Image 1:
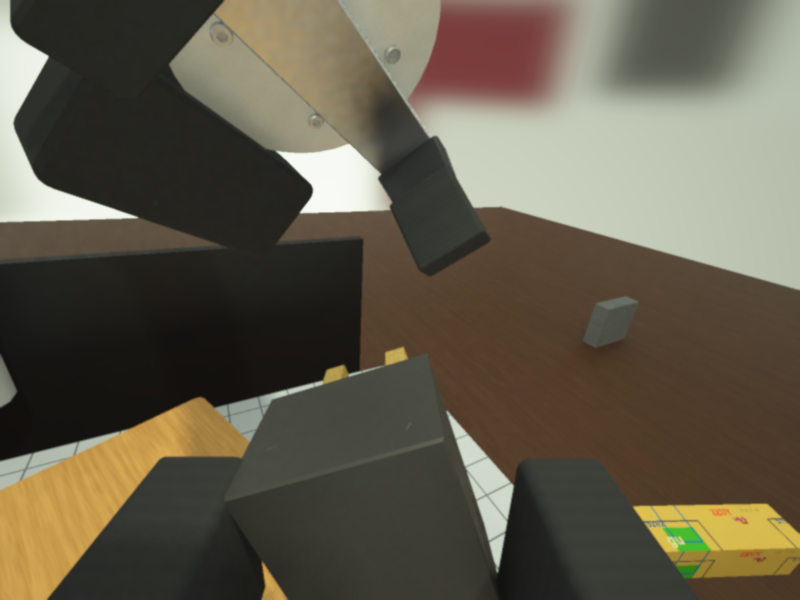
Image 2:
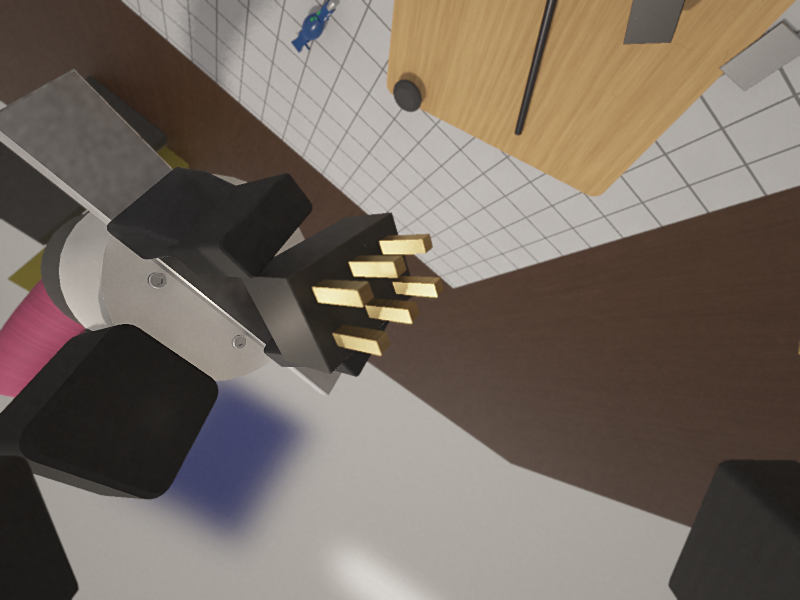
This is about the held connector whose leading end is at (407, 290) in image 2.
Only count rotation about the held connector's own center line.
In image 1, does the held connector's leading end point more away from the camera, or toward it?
Away
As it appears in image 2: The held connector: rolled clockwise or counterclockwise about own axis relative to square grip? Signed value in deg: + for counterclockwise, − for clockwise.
-20
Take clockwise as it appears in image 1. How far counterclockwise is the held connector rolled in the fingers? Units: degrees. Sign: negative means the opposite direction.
20
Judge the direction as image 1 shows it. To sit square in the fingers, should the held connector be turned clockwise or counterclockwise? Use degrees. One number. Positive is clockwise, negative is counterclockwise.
20
